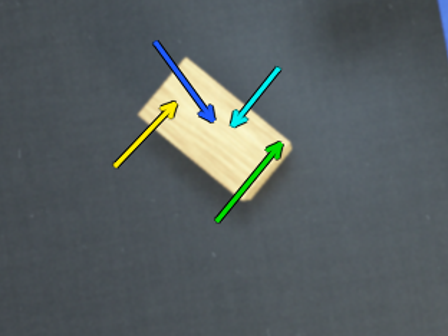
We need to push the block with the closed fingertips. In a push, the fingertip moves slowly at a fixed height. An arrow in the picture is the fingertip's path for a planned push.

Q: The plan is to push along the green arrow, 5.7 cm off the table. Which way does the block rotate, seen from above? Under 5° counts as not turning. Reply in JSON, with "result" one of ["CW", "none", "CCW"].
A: {"result": "CCW"}
